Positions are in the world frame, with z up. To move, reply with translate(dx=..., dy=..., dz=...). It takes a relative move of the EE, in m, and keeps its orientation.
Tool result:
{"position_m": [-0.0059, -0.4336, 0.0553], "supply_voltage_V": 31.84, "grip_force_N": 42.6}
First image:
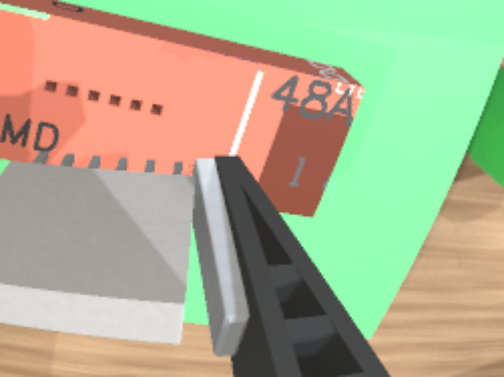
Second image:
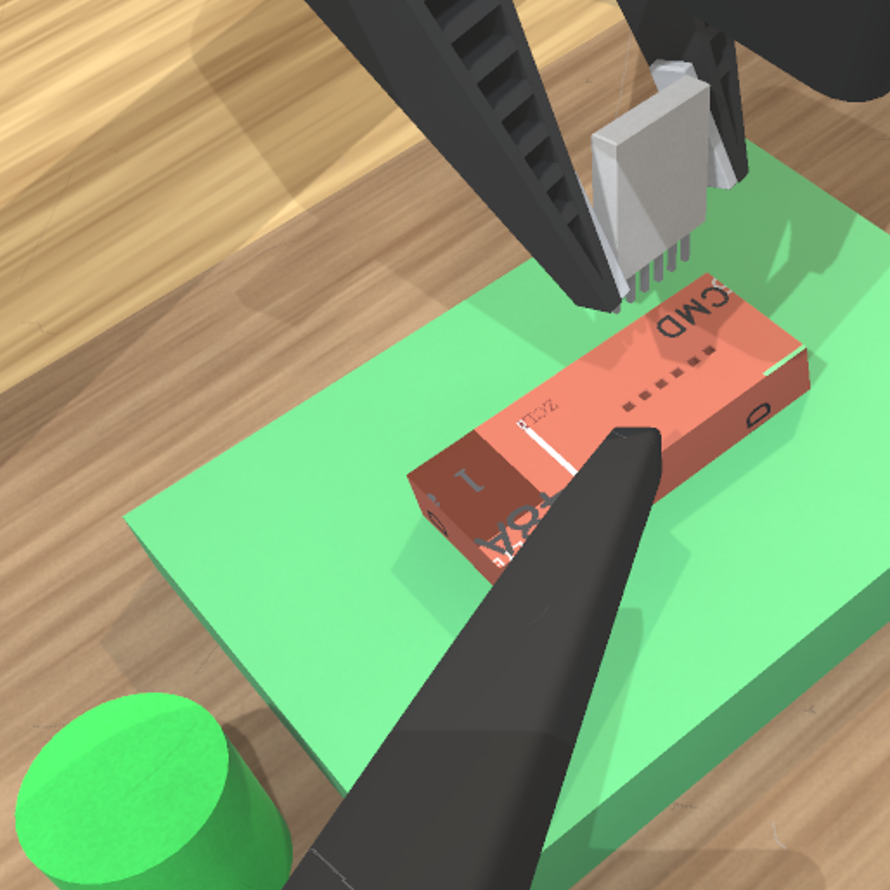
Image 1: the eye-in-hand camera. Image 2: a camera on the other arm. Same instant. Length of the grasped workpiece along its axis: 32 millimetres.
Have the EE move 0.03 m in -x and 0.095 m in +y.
translate(dx=-0.0300, dy=0.0950, dz=0.0000)
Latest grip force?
42.6 N
